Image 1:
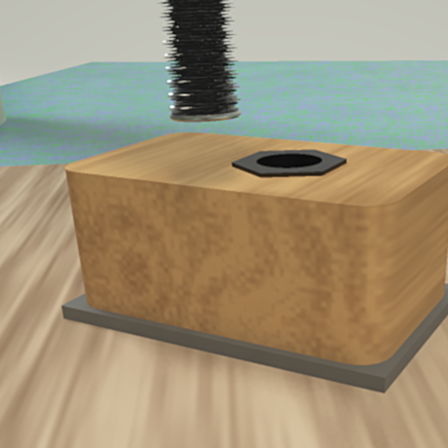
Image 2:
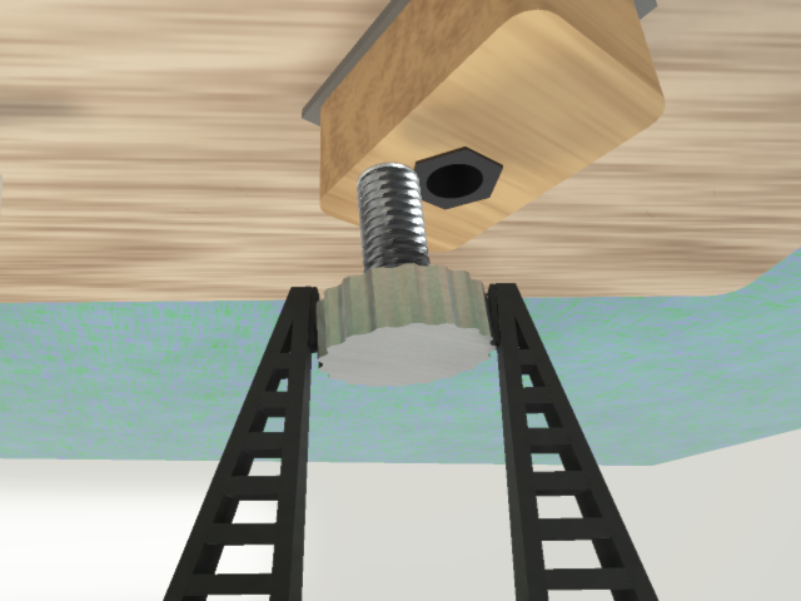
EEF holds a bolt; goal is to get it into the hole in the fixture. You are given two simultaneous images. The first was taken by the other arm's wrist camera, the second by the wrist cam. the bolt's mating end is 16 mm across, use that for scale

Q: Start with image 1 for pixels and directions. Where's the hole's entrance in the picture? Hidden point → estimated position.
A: (289, 160)
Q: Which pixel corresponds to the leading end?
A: (205, 117)
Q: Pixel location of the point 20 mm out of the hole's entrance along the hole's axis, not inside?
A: (287, 76)
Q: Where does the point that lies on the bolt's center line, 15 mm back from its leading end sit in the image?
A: (199, 42)
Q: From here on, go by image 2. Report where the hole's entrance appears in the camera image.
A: (454, 181)
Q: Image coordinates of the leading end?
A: (387, 180)
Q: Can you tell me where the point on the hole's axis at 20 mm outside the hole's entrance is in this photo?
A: (460, 240)
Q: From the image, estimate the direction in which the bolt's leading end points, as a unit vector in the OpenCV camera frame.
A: [-0.10, -0.89, 0.44]
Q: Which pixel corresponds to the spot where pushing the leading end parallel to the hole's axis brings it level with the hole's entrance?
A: (385, 135)
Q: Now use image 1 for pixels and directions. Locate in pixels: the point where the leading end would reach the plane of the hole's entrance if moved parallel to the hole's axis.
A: (210, 185)
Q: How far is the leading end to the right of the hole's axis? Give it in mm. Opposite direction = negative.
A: -19.1
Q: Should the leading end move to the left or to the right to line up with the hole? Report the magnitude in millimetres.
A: 19.1 mm right
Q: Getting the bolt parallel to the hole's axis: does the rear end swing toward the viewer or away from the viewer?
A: Toward
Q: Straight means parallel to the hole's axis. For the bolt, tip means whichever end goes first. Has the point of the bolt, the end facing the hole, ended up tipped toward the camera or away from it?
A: Toward the camera
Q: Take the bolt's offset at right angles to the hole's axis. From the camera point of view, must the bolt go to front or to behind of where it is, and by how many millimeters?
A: To behind, 22.3 mm
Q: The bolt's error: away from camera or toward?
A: Toward the camera.
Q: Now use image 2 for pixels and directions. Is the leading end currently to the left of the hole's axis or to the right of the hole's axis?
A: Left
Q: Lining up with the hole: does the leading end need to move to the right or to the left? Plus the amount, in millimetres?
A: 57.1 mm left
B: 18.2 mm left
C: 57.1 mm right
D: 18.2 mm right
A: D
